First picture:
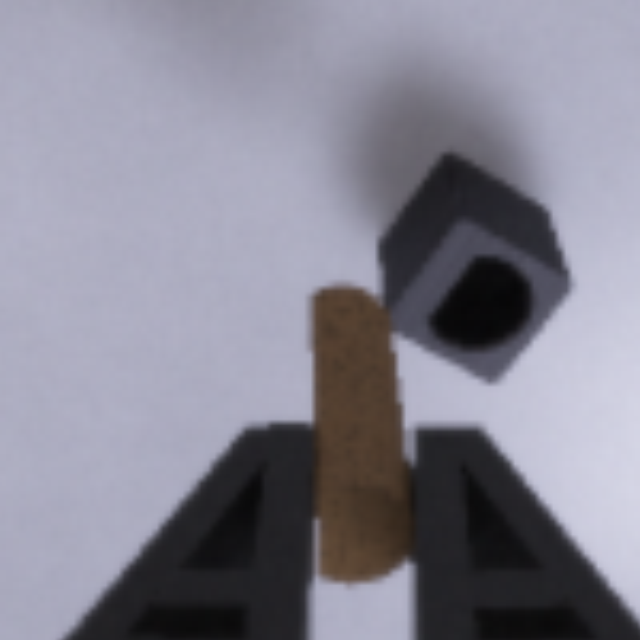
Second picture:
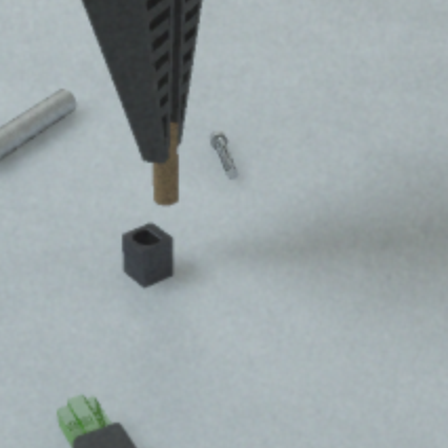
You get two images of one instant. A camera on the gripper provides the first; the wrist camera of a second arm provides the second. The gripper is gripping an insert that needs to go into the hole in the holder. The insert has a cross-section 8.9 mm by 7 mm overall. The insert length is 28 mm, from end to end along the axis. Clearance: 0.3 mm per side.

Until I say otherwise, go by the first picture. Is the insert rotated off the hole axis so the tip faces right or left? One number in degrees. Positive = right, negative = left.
-0.7
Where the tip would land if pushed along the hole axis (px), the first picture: x=339, y=285
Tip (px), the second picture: x=166, y=199
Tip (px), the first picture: x=340, y=329
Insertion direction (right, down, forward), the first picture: [0.04, -0.36, 0.93]

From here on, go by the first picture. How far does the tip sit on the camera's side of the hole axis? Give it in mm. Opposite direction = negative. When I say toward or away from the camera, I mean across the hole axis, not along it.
3.9
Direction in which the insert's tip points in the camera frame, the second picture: [0.05, 0.76, 0.65]
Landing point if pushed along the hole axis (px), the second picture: x=166, y=218
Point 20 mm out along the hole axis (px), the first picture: x=503, y=426

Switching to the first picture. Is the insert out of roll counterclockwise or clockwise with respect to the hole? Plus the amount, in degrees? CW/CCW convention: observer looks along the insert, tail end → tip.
Counterclockwise, 33.2°

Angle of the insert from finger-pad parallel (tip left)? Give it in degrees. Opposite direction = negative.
2.9
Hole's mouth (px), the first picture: x=478, y=304
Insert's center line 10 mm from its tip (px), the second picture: x=165, y=173
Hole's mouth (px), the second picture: x=147, y=236

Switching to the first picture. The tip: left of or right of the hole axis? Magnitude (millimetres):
Left, 12.5 mm

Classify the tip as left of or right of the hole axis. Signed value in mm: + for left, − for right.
12.5
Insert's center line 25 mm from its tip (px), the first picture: x=351, y=507
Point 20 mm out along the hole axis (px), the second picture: x=145, y=185
